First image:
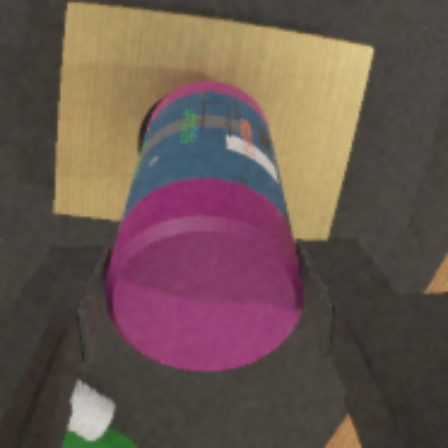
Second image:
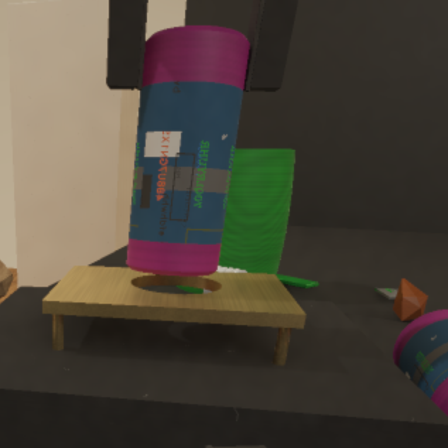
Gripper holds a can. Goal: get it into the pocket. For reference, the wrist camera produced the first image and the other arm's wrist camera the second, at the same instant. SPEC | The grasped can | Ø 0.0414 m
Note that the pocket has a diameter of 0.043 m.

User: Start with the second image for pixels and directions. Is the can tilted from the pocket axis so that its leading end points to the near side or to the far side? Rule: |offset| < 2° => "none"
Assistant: Near side
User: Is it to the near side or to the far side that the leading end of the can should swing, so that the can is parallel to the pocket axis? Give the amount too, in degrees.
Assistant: Far side, 5°
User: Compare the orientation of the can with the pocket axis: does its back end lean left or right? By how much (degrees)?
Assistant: Right, 1°
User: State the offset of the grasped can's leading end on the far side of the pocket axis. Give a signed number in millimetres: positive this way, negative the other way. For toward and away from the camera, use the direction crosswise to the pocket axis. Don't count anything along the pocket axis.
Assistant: -5.8
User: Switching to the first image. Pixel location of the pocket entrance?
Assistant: (197, 145)
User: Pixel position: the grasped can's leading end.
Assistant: (208, 137)
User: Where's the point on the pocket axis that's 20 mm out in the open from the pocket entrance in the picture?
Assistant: (198, 166)
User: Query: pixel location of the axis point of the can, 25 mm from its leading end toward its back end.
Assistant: (207, 170)
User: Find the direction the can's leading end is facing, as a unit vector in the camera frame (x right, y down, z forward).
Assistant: [0.00, -0.51, 0.86]
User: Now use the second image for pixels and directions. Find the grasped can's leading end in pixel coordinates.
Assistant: (171, 270)
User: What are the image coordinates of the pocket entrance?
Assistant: (175, 283)
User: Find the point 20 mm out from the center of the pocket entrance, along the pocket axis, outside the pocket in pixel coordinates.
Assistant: (180, 239)
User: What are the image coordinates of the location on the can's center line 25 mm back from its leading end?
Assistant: (177, 212)
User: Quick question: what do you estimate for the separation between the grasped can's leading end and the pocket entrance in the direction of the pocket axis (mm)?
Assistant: 6.9 mm
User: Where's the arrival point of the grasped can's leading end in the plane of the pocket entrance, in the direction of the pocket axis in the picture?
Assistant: (169, 285)
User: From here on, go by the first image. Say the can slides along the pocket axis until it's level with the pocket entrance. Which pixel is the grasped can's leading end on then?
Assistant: (208, 131)
